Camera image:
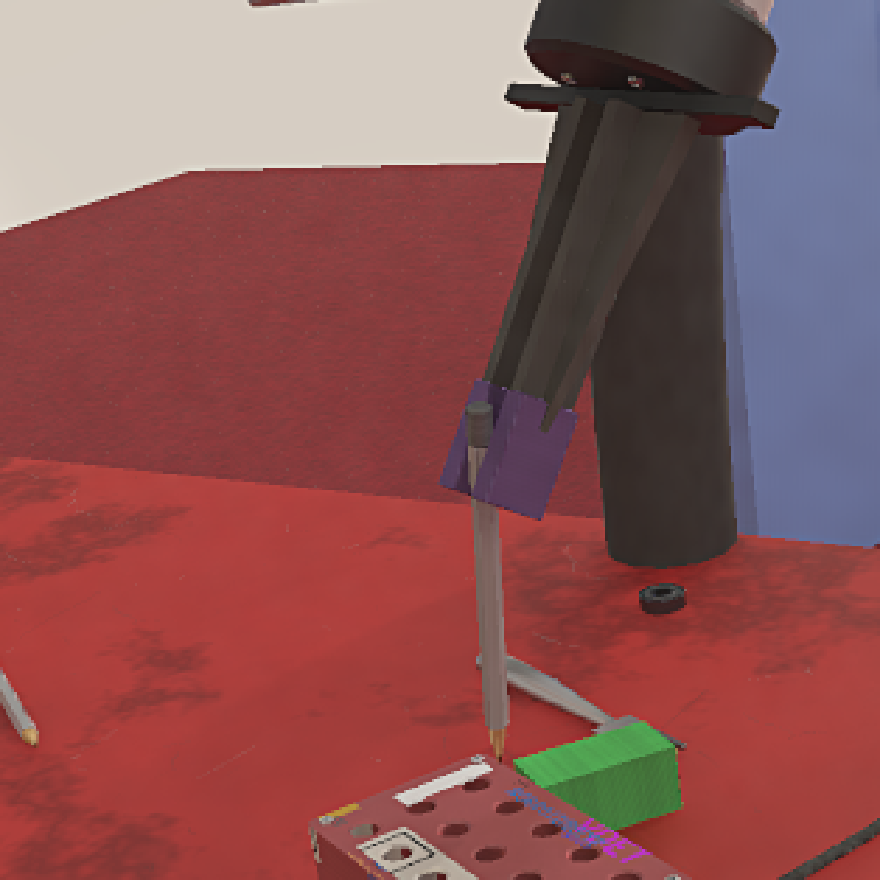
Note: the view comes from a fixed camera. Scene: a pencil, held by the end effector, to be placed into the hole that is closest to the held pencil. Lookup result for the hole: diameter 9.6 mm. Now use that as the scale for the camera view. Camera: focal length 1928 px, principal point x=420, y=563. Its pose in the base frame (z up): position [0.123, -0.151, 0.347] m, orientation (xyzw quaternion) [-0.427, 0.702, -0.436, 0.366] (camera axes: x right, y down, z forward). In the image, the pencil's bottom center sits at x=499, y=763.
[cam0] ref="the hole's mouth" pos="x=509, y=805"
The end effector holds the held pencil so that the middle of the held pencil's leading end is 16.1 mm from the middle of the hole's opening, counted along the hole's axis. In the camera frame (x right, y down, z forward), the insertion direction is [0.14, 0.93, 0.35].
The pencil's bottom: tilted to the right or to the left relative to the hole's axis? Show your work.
Bottom at x=499, y=763
50 mm back along its center line: x=491, y=631
If it were straight, that would be at x=479, y=624
The difference has a component of 11.3 px to the right
At about 3.15 px/mm, that's 11.3 / 3.15 = 3.6 mm
Its back end leans asin(3.6 / 50) = 4° that way, so its bottom points to the left
=> Left

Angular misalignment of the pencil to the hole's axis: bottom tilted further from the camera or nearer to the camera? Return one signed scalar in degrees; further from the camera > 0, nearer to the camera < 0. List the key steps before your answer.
If it were straight, the pencil would be seen about 63° from end-on
It's seen about 56° from end-on
Its back end leans 63 - 56 = 7° nearer to the camera, so its bottom points further from the camera
=> 7

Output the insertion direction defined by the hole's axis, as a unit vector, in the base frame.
[0.00, 0.00, -1.00]

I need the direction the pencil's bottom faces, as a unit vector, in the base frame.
[0.14, 0.03, -0.99]

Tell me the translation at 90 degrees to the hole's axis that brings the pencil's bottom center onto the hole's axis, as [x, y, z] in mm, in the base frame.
[0.3, -1.5, 0.0]

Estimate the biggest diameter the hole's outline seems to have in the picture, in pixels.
29

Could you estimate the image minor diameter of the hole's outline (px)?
14

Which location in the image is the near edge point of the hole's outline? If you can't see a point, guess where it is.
x=510, y=812

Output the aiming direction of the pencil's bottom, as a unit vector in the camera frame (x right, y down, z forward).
[0.07, 0.88, 0.46]

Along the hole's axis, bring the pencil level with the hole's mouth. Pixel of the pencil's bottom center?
x=505, y=806
